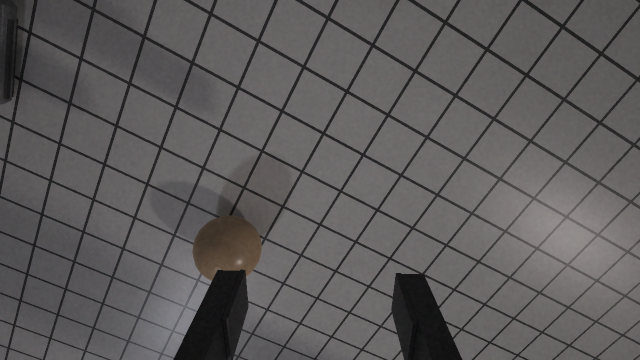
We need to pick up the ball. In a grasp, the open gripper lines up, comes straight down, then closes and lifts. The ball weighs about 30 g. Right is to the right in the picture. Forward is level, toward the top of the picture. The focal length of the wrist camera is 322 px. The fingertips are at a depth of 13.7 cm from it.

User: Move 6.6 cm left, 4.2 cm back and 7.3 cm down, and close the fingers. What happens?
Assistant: It's held firmly, and lifts cleanly.

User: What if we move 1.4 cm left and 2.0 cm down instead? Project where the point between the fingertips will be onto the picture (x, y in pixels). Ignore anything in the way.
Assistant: [291, 261]

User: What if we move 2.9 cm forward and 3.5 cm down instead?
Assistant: [321, 193]

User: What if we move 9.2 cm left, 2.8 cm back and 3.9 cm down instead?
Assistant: [161, 280]
